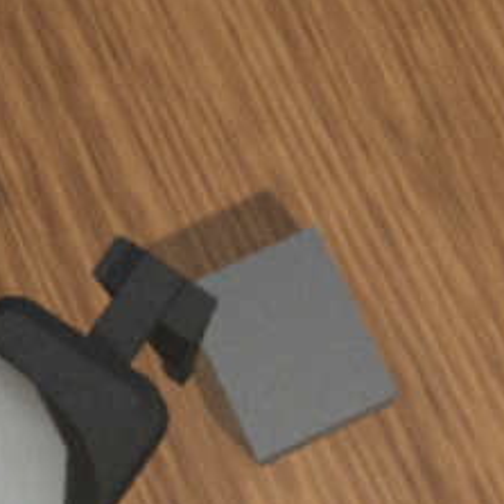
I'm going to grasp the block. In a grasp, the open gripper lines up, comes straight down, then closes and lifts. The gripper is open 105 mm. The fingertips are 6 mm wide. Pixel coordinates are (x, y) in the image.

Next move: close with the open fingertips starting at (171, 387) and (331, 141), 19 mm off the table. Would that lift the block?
No.
